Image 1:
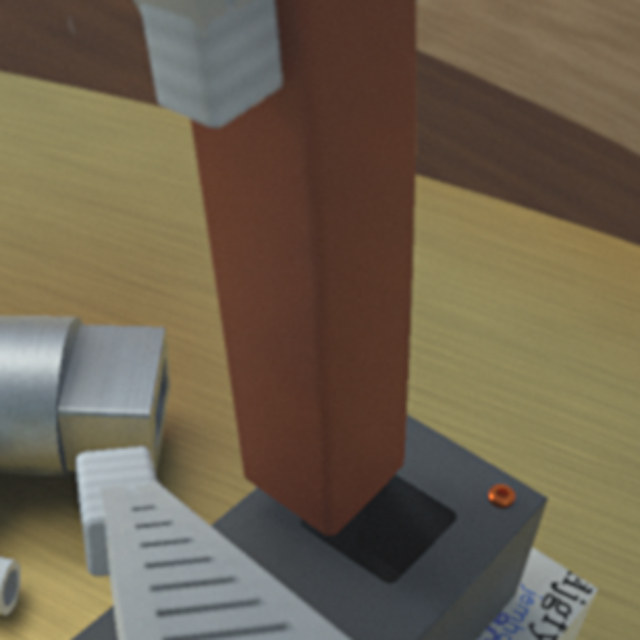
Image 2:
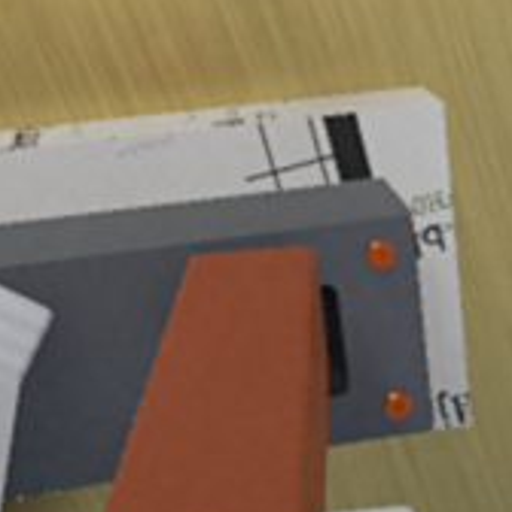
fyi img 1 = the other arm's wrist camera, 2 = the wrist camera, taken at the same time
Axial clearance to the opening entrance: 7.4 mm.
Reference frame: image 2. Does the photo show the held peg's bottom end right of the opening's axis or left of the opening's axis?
left

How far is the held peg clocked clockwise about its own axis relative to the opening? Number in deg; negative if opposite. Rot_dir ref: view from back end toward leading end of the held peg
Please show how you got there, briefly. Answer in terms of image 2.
Across its leading end, its midline runs from (196, 315) to (321, 305)
Matched to the opening, that would run from (196, 316) to (321, 304)
So it's rolled about 1° clockwise
Answer: 1

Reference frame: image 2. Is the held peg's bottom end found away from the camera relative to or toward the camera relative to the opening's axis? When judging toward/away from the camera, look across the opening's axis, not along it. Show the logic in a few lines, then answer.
Image 2: leading end at (259, 310), opening at (284, 348)
Image 1: leading end at (324, 467), opening at (379, 519)
Let g be the gap along the axis, d the offset away from image 2's camera, and s the offset to the right in image 2
s ≈ -1.8 mm
In image 2 it looks -6.1 mm out along the axis: 0.33 g + 0.95 d + 0.01 s = -6.1
In image 1 it looks 6.1 mm out along the axis: 0.65 g - 0.28 d + 0.71 s = 6.1
Solving: g = 7.5 mm, d = -9.0 mm
Answer: toward

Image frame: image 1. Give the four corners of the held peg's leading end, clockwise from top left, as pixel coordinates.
(239, 474), (317, 403), (408, 460), (331, 539)

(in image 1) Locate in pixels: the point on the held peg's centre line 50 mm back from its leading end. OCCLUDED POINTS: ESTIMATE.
(309, 189)

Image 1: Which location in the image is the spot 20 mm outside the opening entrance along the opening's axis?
(394, 422)

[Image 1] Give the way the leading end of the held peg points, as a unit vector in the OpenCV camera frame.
[0.14, 0.62, 0.77]

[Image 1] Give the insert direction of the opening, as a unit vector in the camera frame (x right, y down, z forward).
[0.04, 0.70, 0.71]

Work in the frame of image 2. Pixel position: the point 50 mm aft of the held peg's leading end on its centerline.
(237, 452)

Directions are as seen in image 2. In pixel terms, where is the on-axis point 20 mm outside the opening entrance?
(300, 394)

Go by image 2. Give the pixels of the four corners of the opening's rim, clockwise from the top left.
(215, 299), (336, 283), (350, 394), (234, 412)

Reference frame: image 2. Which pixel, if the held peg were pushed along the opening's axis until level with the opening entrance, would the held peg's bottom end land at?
(254, 295)

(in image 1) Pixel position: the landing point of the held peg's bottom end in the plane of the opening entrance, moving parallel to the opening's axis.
(321, 501)

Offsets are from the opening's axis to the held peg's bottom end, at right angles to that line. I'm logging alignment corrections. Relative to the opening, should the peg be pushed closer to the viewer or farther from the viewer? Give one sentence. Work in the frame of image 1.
It should be pushed closer to the viewer.

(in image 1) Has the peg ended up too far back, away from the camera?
Yes

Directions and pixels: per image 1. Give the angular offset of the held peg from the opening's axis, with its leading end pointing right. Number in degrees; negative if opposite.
4

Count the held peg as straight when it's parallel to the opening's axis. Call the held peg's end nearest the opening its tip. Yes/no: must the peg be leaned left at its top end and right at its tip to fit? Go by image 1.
no
